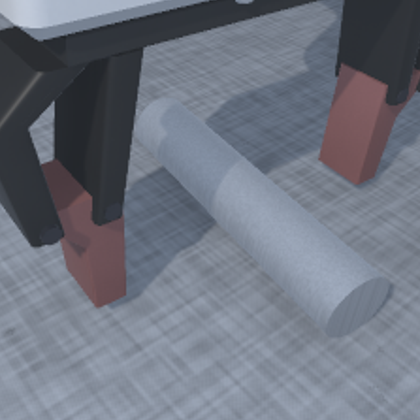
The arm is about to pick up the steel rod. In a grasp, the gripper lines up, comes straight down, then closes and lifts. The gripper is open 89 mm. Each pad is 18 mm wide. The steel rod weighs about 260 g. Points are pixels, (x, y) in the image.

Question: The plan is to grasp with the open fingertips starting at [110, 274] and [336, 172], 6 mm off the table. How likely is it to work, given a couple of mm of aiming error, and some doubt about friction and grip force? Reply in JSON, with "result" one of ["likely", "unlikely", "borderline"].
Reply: {"result": "likely"}
